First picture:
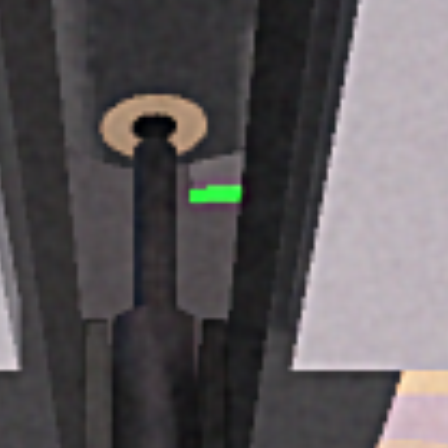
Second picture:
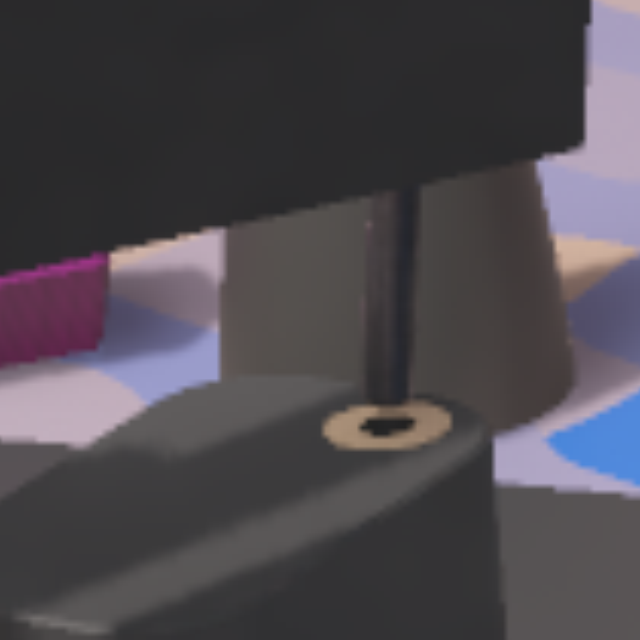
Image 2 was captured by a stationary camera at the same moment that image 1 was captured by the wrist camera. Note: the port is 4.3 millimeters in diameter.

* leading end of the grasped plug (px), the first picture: (155, 143)
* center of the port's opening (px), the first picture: (154, 126)
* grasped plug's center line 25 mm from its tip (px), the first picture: (155, 396)
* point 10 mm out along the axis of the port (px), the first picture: (159, 218)
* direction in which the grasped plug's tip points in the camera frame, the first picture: [0.00, -0.95, 0.33]
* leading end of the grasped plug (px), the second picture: (386, 402)
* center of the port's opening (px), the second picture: (388, 425)
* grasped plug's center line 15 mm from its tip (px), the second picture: (394, 211)
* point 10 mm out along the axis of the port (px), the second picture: (378, 300)
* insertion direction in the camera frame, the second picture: [0.08, 0.95, 0.29]
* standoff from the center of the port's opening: 2 mm
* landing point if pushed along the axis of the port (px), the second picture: (388, 425)
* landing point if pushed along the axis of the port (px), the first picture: (154, 127)
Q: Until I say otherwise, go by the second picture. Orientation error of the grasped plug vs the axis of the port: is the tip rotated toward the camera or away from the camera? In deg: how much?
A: toward, 2 degrees
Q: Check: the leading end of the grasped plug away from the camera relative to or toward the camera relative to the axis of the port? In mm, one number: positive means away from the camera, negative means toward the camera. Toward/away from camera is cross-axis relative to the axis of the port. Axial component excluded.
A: 0
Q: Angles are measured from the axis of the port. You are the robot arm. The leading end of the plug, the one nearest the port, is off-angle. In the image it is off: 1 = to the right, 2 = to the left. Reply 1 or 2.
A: 2
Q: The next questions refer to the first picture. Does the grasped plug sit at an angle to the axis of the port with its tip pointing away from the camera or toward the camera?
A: toward
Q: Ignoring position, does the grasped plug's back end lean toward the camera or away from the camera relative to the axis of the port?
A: away
